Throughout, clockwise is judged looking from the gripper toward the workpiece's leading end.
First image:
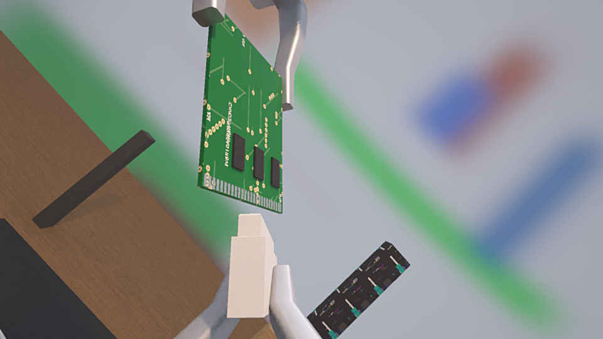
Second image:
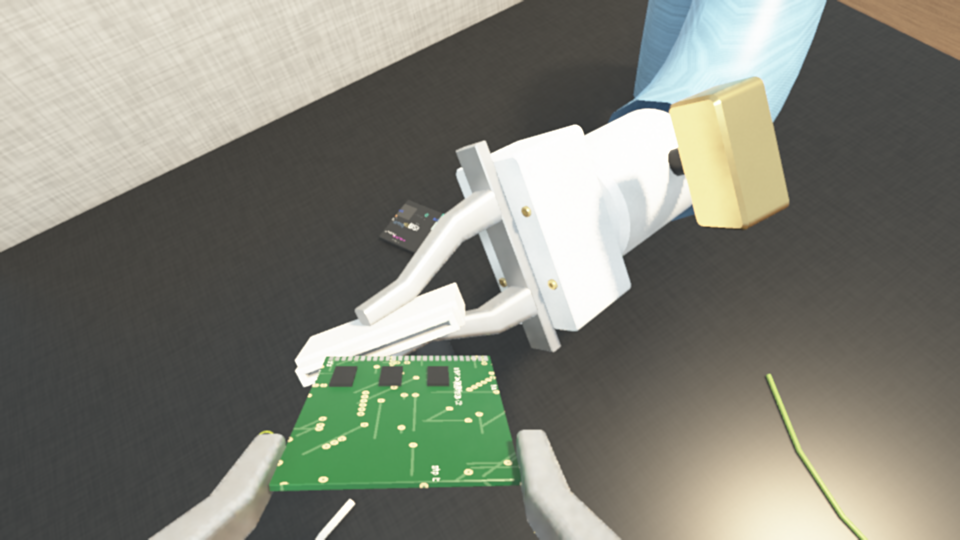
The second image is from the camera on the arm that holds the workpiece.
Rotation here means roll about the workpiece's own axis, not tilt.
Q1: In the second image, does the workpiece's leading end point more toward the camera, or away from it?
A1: Away

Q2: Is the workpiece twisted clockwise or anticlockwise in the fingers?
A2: Clockwise

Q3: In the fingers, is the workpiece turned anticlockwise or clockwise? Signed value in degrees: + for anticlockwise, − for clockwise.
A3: -2
